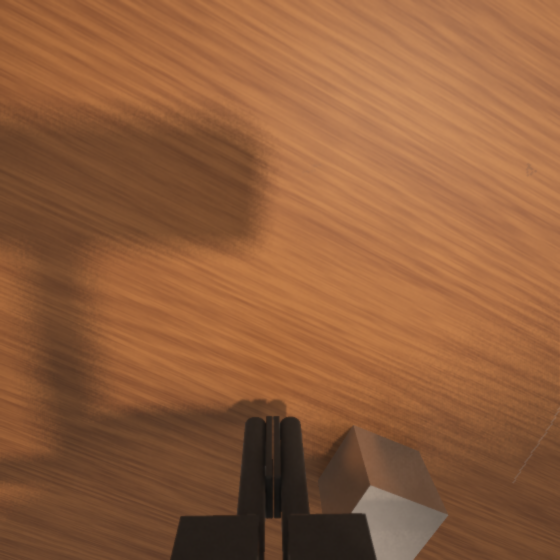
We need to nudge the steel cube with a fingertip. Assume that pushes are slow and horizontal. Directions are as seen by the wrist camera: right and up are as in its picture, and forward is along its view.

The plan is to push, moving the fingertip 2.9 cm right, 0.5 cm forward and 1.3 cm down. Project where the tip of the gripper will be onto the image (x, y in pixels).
(367, 470)

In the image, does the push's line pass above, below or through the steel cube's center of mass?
Above it

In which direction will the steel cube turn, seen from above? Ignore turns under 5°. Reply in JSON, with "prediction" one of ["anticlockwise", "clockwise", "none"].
{"prediction": "clockwise"}
